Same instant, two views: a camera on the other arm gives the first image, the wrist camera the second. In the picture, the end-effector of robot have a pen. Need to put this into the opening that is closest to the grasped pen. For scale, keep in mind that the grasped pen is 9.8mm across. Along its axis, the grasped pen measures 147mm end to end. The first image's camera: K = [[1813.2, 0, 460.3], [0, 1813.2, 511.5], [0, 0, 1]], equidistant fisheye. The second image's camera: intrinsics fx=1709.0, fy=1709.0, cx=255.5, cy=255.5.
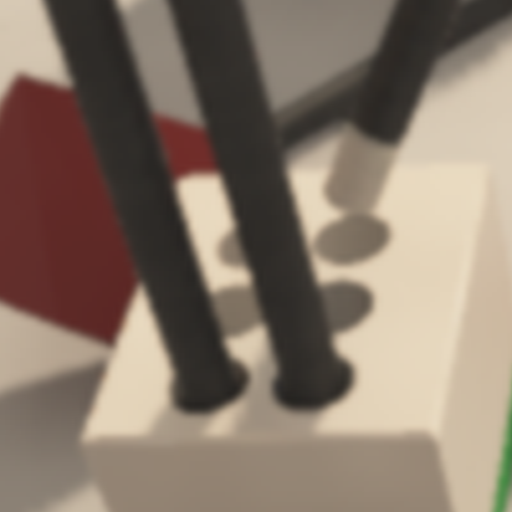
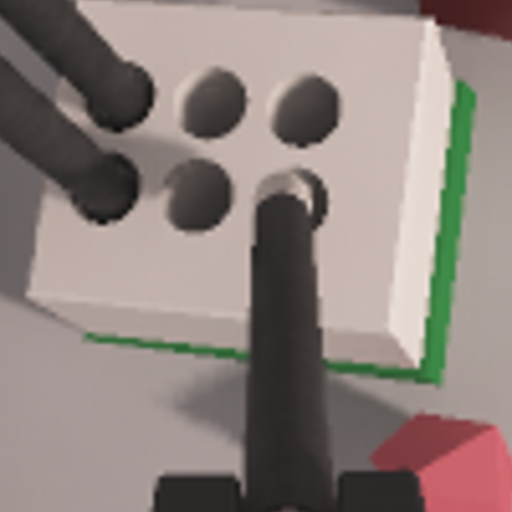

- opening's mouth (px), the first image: [351, 239]
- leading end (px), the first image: [347, 203]
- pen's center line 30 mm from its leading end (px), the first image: [409, 47]
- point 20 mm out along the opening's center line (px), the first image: [328, 145]
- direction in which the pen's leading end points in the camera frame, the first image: [-0.36, 0.75, 0.56]
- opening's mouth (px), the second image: [290, 204]
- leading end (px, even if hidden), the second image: [282, 197]
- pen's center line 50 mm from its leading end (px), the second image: [284, 289]
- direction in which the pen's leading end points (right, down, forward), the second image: [0.01, -0.30, 0.96]
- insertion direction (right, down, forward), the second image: [0.20, 0.21, 0.96]
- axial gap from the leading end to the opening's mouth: 7.7 mm
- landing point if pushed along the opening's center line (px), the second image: [290, 208]
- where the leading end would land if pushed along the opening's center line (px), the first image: [356, 238]

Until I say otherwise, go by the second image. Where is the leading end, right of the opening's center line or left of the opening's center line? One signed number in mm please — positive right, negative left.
0.0

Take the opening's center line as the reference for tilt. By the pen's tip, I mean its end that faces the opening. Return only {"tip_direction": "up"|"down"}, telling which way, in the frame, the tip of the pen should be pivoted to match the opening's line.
{"tip_direction": "down"}

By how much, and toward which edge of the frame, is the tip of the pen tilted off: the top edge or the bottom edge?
30° toward the top edge

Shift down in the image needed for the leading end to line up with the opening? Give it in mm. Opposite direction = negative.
-0.7

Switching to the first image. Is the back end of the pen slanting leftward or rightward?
It slants rightward.
